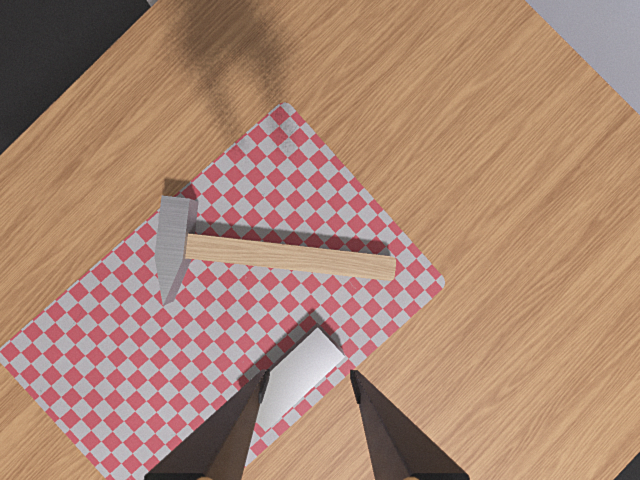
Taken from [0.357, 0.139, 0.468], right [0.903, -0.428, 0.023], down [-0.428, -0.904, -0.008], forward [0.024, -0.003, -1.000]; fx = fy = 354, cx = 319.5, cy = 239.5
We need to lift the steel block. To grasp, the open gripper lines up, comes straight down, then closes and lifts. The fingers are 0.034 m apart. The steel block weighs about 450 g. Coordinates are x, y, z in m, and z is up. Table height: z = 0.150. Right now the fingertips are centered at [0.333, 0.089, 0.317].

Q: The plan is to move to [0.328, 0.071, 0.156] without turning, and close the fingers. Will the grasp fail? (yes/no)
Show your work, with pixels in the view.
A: Open fingertips: [296, 327] and [335, 327]
Their height above the table: 0.006 m
Way in: clear.
The fingers overlap it by 0.013 m from their tips.
They only catch its edge, so the first finger pushes it aside.
Answer: yes

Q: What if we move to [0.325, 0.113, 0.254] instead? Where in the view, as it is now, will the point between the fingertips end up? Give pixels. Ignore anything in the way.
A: [282, 304]

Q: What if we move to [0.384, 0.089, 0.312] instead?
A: [415, 318]
